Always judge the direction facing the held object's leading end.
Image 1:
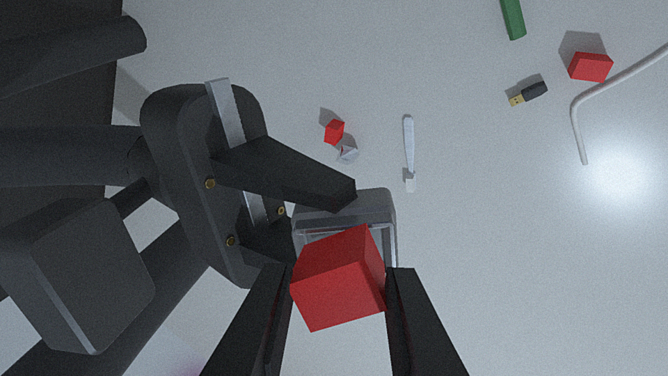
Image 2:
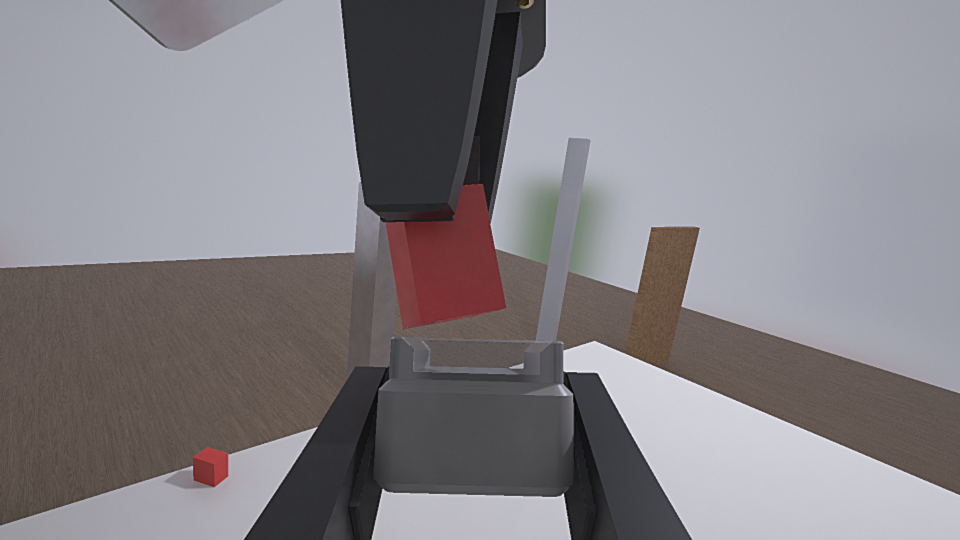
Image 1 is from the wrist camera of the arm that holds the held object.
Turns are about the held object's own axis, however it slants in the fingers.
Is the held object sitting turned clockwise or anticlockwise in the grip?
Clockwise
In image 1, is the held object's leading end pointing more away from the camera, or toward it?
Away
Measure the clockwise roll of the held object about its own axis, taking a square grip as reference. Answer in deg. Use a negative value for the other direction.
25.0
